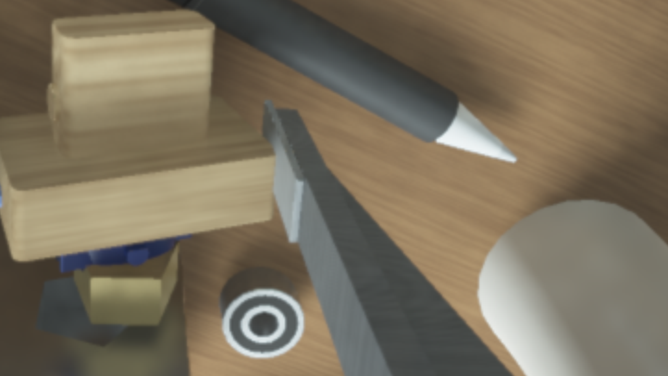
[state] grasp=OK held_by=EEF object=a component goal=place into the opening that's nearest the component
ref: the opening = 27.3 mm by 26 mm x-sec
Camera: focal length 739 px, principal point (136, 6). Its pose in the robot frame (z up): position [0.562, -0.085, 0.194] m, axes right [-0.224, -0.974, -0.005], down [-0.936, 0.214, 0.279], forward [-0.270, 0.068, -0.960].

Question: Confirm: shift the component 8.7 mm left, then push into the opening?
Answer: Not yet. Twist the component 19° clockwise, as seen from its back end. Then make that move, and push it straight in.

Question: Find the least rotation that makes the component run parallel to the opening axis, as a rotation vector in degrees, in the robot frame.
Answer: [0, 0, 0]

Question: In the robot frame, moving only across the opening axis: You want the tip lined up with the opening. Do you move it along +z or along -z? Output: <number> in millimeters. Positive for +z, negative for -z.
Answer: 0.3

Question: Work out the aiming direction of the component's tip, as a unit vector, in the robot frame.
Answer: [-0.97, 0.26, 0.00]

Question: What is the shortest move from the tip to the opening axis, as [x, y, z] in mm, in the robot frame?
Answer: [2.2, 8.4, 0.3]

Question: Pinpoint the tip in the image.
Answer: (124, 295)

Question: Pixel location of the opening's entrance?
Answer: (88, 305)

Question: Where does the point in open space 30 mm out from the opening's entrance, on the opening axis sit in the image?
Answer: (90, 194)

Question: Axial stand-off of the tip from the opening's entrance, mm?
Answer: 3.0 mm

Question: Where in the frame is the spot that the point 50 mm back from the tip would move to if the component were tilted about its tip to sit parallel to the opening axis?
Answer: (131, 101)

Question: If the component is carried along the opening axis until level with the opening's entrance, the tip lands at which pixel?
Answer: (124, 305)
